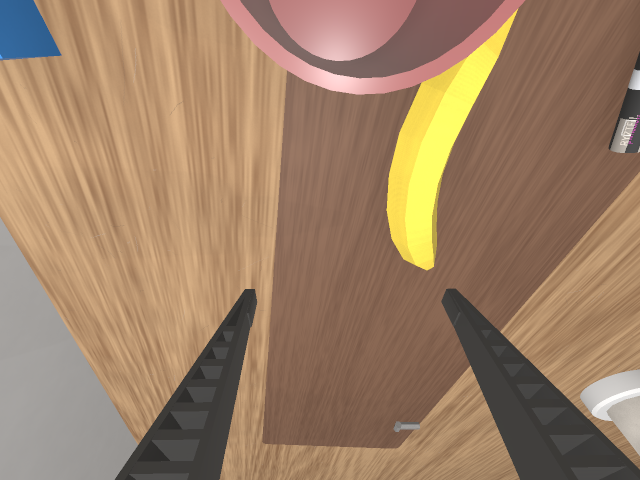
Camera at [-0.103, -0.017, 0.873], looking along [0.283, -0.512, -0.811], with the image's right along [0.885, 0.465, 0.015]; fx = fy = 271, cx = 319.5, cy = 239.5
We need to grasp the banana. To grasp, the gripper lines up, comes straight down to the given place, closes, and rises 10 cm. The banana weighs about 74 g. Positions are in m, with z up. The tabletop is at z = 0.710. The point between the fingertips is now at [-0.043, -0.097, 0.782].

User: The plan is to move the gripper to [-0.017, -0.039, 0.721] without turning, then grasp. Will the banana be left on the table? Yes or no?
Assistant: No
